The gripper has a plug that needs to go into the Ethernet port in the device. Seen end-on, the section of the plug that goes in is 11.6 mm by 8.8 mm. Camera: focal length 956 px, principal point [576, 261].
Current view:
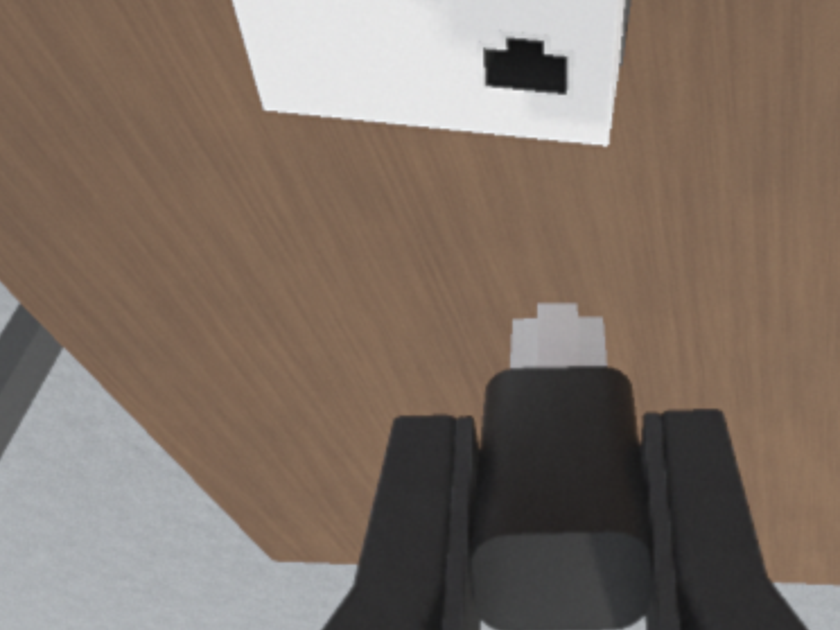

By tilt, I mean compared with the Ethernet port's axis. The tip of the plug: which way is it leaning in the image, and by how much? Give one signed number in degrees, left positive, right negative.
5°
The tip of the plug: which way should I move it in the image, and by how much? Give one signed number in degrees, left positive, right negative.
-5°
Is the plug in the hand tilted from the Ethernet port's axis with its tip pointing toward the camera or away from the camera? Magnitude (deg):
away, 20°
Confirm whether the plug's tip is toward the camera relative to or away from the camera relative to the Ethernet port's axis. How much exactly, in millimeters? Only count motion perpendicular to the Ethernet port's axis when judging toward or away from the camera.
away, 15.3 mm
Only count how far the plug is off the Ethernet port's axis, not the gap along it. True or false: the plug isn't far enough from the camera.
False
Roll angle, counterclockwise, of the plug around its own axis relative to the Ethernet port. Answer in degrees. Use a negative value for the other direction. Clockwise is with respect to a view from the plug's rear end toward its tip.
3
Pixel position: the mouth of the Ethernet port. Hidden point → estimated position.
[525, 71]
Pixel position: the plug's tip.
[558, 338]
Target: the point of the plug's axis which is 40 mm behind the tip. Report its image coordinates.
[561, 580]
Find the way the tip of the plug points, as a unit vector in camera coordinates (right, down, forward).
[-0.02, -0.51, 0.86]
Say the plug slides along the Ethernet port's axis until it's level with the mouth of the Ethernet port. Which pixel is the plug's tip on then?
[586, 164]
